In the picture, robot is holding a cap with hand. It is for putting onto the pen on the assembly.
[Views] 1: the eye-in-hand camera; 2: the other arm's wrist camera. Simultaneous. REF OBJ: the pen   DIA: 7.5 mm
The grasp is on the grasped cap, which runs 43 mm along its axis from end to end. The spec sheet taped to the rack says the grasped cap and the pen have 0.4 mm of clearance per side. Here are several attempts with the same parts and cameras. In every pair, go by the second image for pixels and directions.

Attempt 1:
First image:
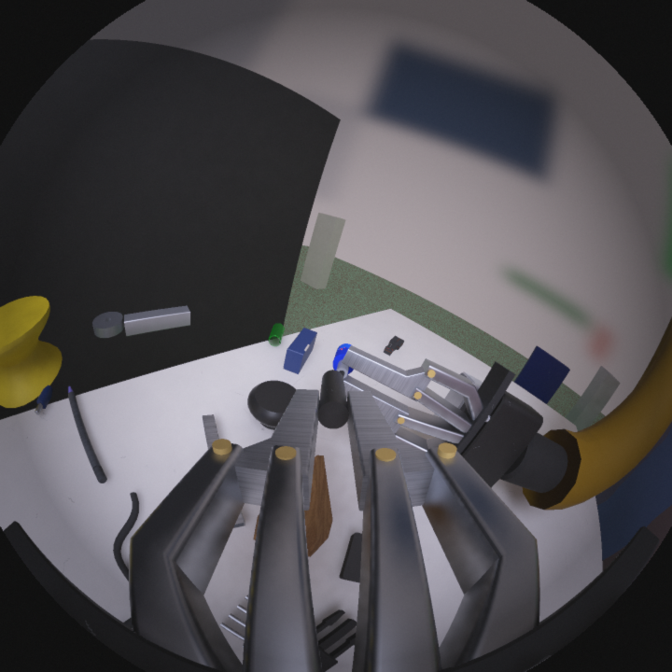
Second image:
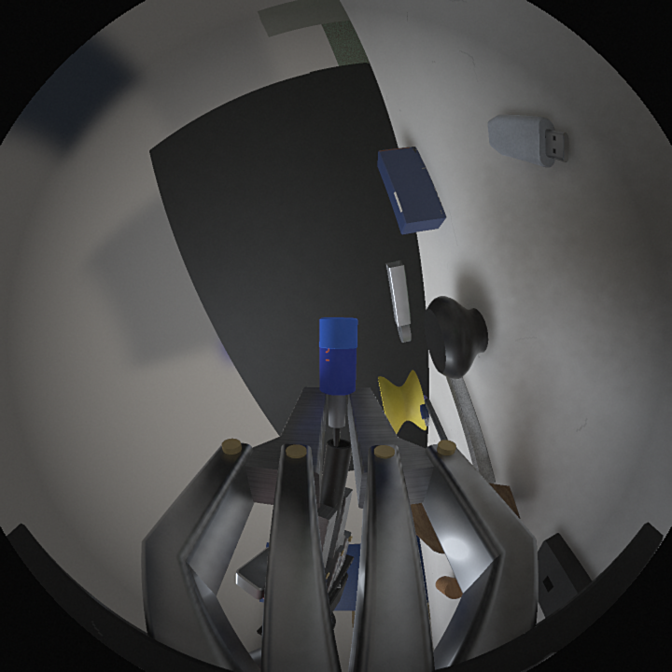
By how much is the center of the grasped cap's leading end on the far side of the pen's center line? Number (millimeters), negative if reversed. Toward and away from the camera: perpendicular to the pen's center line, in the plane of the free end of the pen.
3.7
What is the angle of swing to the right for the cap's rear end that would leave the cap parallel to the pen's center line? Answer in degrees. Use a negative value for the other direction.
6.6
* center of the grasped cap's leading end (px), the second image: (339, 443)
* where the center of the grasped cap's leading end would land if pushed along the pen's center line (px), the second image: (340, 441)

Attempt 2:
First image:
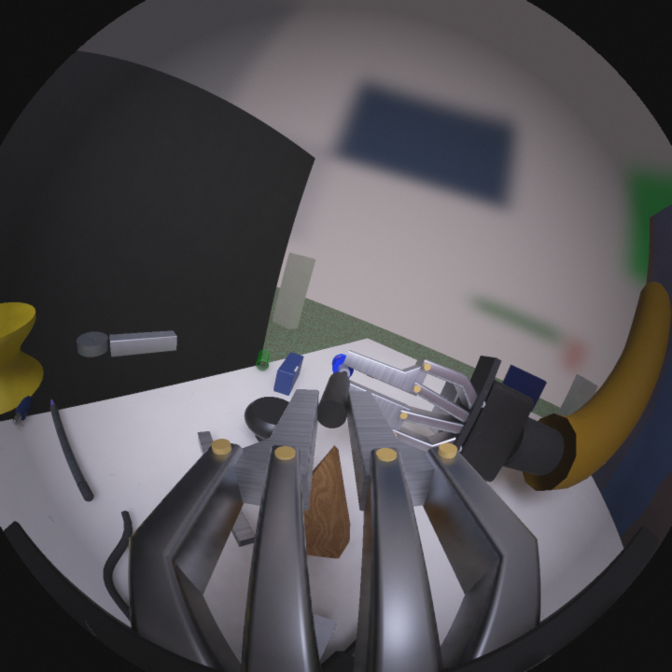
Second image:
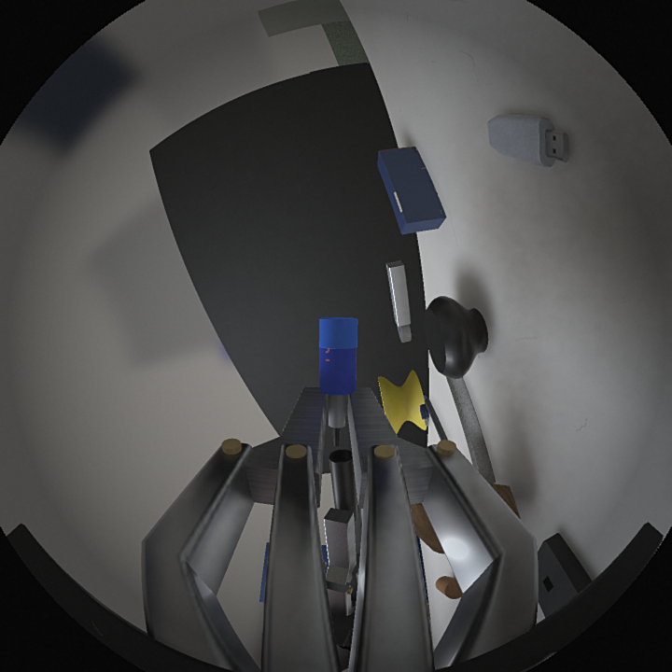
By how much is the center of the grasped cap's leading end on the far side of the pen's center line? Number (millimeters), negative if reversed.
3.0
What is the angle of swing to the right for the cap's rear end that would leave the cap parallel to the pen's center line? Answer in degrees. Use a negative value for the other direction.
-5.4
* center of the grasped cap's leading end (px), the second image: (341, 455)
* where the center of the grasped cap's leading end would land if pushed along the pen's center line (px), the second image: (341, 442)

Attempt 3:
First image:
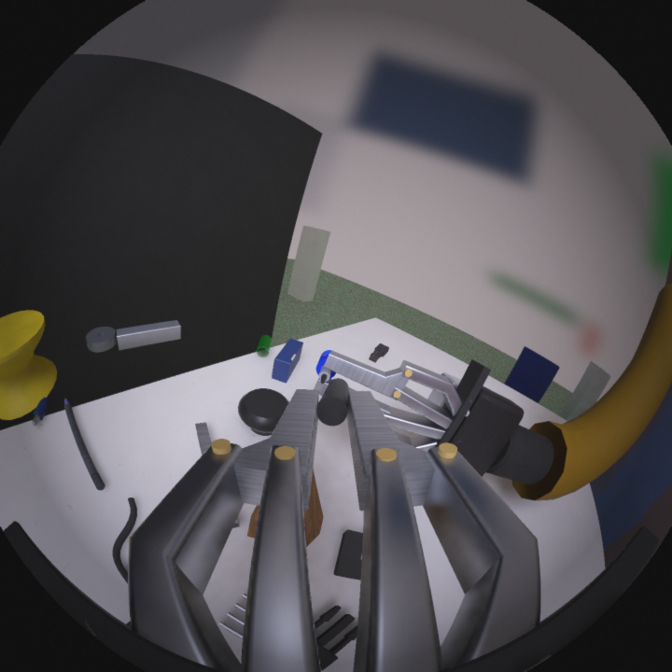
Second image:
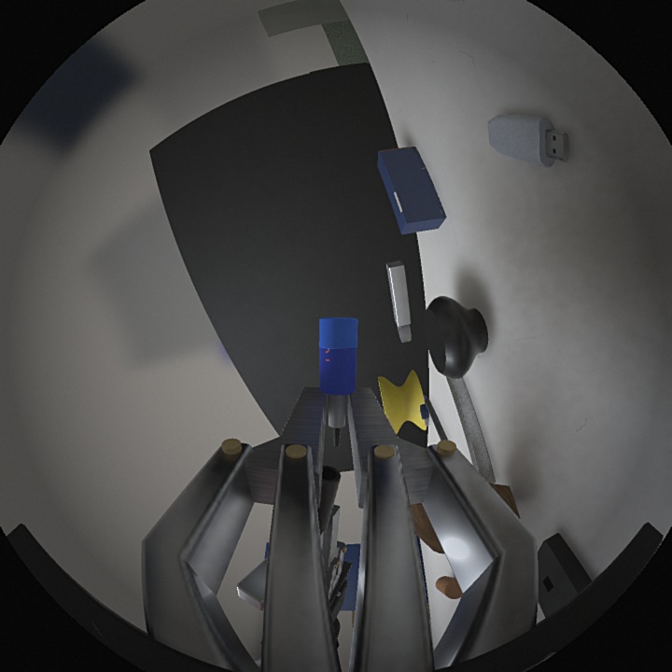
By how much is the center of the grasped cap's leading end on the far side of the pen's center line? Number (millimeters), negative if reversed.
-8.6
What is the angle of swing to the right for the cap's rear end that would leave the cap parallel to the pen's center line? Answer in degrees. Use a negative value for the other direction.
8.9
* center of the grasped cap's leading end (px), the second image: (327, 473)
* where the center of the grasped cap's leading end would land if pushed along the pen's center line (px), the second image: (327, 455)

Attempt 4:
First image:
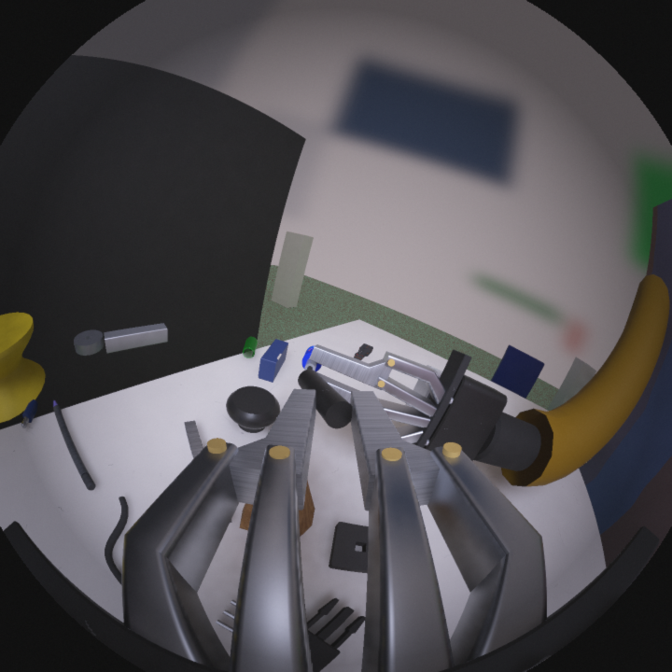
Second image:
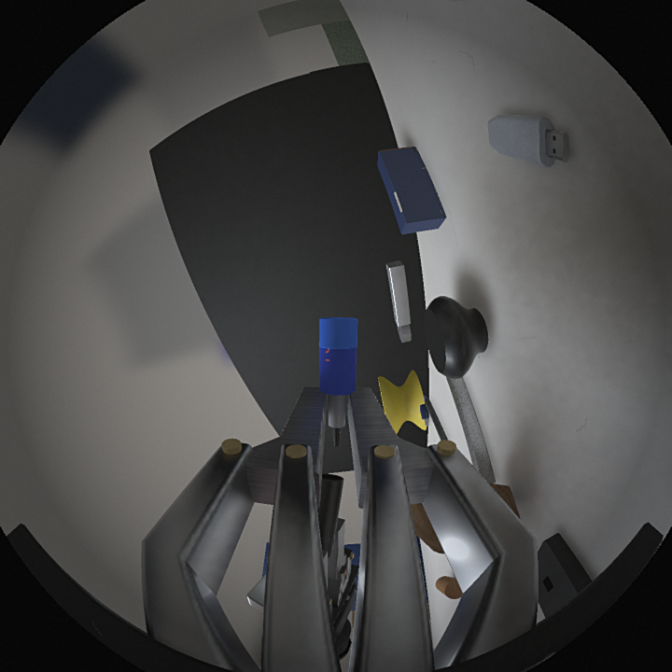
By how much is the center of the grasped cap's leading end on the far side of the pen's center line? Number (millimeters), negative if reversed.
-0.8
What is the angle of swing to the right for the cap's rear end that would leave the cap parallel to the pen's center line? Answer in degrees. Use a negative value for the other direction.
6.7
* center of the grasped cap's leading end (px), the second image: (331, 477)
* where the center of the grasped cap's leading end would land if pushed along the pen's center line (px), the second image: (331, 446)
